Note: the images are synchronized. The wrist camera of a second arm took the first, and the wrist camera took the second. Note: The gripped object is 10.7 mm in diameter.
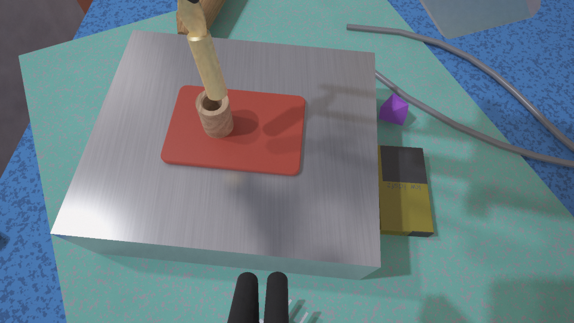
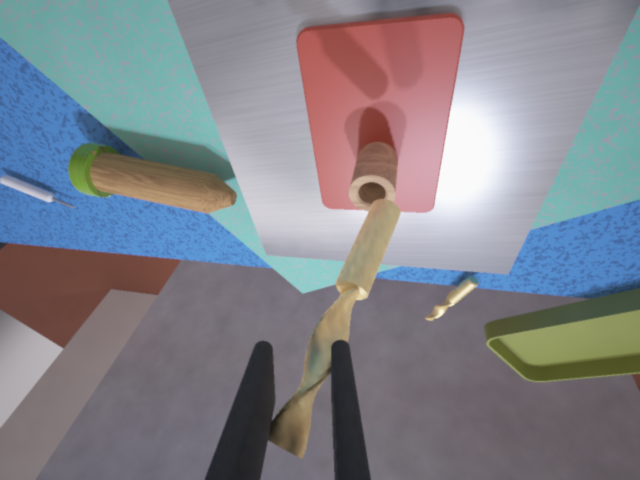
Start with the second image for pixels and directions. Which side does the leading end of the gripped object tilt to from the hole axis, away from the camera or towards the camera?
Towards
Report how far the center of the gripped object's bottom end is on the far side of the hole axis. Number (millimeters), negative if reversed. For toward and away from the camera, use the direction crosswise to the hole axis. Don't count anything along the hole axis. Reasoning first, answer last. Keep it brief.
The second image: leading end at [387, 207], hole at [371, 194]
The first image: leading end at [218, 95], hole at [212, 101]
Let g be the gap along the axis, d the offset away from the second image's camera, and s the offset to the right in the second image
s ≈ 6.4 mm
In the second image it looks 3.7 mm out along the axis: 0.62 g + 0.78 d - 0.03 s = 3.7
In the first image it looks 4.0 mm across the axis (right is positive): -0.87 d - 0.49 s = 4.0
Solving: g = 16.6 mm, d = -8.2 mm
Answer: -8.2
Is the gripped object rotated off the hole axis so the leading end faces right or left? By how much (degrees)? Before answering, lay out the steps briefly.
Leading end at [387, 207]
50 mm back along its center line: [330, 337]
If it were straight, that would be at [373, 336]
The difference has a component of 43.4 px left
At about 3.76 px/mm, that's 43.4 / 3.76 = 11.5 mm
Its tail end leans asin(11.5 / 50) = 13° that way, so its leading end points right
Answer: Right, 13°
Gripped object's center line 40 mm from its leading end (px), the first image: [194, 22]
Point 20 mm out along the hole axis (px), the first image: [205, 79]
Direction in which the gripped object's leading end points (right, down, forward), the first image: [0.11, 0.66, 0.74]
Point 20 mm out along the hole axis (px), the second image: [366, 228]
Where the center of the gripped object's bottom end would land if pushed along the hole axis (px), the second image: [389, 180]
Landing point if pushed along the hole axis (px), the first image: [222, 113]
